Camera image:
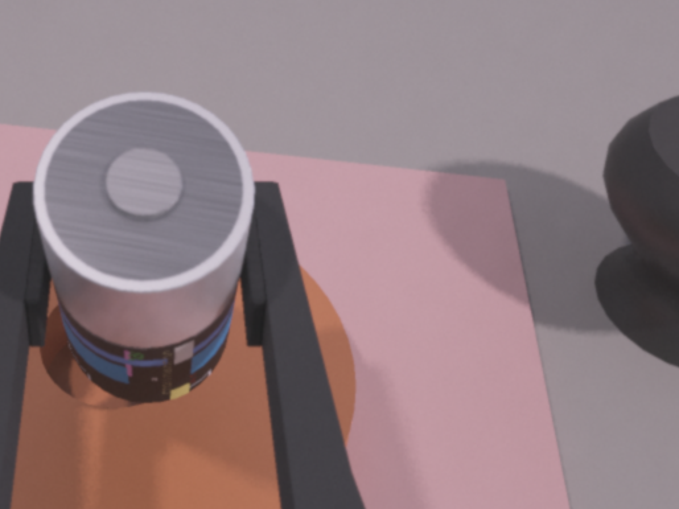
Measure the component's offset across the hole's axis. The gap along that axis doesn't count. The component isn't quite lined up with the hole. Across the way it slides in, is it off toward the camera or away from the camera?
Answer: toward
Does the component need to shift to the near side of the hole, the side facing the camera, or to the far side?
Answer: far
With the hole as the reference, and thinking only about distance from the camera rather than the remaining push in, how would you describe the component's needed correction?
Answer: Further from the camera
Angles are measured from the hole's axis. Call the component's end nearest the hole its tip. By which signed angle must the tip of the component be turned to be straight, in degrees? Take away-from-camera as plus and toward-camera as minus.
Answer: -21°
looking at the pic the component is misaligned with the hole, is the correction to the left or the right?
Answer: to the left
